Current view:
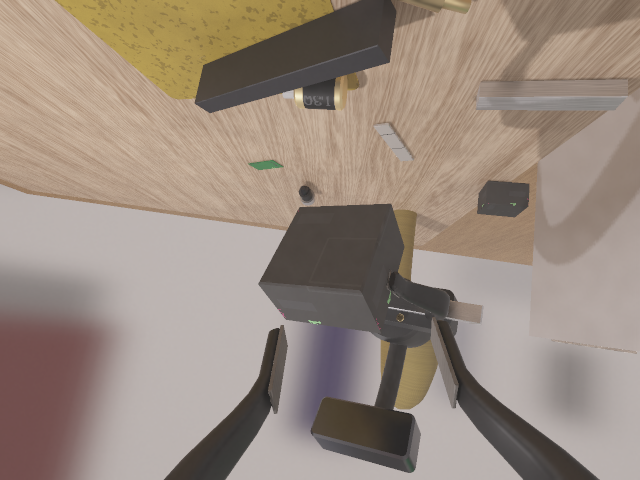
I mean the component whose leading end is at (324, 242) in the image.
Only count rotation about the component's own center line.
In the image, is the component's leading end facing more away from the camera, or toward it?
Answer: toward

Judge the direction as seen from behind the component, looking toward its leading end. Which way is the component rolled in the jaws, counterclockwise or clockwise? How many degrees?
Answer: clockwise, 2°
